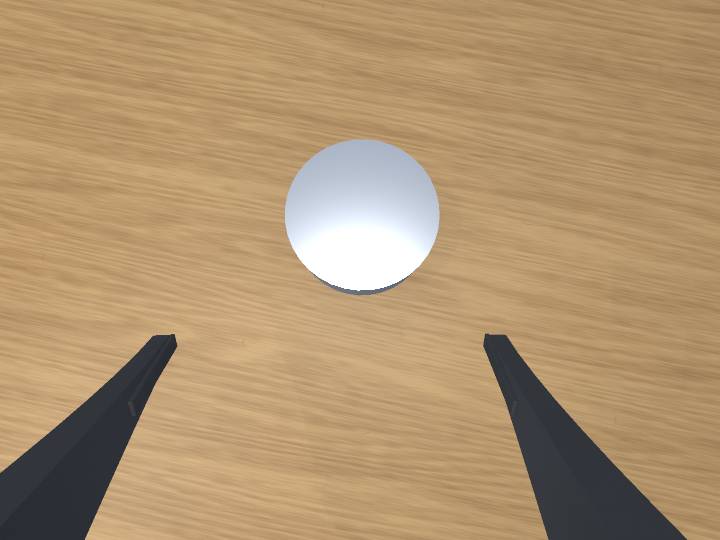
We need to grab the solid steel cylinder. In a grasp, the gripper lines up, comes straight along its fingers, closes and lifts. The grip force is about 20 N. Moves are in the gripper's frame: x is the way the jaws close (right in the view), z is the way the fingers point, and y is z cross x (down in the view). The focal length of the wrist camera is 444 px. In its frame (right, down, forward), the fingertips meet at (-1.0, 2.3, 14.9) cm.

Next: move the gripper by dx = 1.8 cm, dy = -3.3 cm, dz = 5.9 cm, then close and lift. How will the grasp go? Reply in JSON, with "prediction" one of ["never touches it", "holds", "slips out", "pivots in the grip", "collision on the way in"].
{"prediction": "never touches it"}

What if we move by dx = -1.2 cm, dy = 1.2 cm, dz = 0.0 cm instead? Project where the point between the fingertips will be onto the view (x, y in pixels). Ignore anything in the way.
(298, 367)

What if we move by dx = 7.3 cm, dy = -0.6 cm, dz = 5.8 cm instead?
(502, 250)

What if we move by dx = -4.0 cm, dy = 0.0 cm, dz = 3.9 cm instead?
(239, 283)

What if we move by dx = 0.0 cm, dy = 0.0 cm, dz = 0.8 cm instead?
(331, 325)

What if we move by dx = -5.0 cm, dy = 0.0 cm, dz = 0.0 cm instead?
(179, 339)

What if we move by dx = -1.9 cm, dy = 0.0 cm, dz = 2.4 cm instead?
(283, 301)

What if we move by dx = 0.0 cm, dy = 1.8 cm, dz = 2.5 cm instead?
(335, 338)
